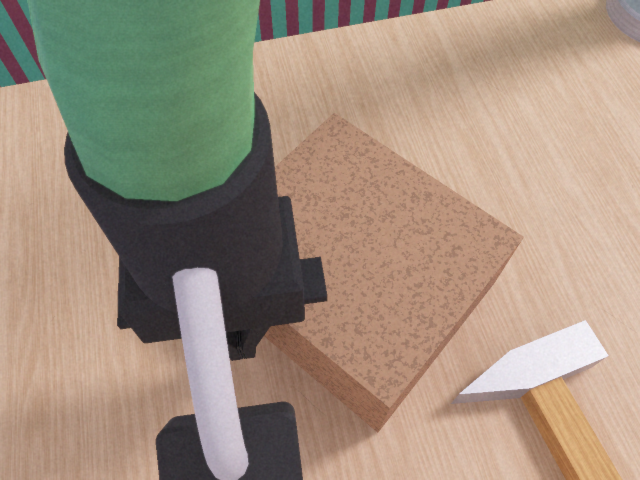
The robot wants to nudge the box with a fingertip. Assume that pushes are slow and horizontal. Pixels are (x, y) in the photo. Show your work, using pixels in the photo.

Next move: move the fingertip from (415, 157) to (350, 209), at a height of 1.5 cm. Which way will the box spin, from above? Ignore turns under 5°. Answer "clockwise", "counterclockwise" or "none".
Center of mass: (355, 265)
Looking along the push, its line passes 3.8 cm right of the center of mass.
Pushing on the right turns it counterclockwise.
Answer: counterclockwise
